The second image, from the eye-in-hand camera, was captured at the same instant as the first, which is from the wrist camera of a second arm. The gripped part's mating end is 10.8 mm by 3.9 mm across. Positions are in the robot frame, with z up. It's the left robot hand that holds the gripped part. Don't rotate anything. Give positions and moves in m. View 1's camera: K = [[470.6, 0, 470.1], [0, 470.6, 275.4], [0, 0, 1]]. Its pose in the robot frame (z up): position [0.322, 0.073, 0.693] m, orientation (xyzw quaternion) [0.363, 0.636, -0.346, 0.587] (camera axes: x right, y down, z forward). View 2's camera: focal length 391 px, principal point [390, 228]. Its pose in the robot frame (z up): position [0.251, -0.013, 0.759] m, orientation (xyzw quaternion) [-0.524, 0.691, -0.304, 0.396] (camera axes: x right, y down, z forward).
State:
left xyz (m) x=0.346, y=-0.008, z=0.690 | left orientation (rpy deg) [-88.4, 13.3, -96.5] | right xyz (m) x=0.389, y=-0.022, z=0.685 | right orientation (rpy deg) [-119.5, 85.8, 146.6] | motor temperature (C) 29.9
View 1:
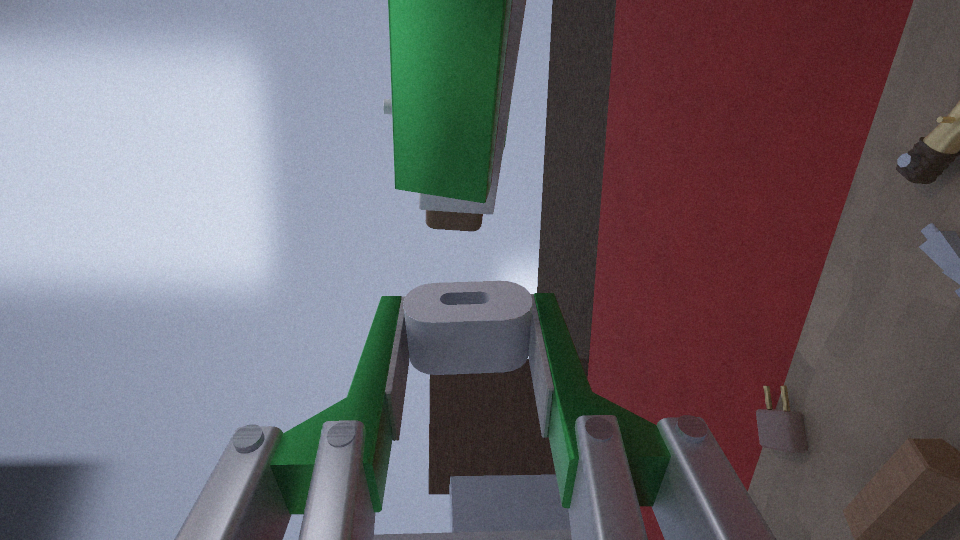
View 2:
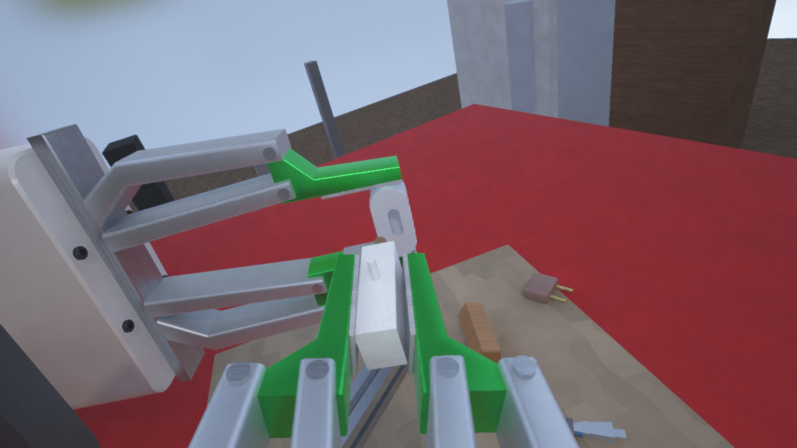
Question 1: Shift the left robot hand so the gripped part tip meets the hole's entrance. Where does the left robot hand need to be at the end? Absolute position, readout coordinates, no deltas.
x=0.367, y=-0.015, z=0.687

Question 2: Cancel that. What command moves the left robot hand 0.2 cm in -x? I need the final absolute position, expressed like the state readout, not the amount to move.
x=0.344, y=-0.008, z=0.690
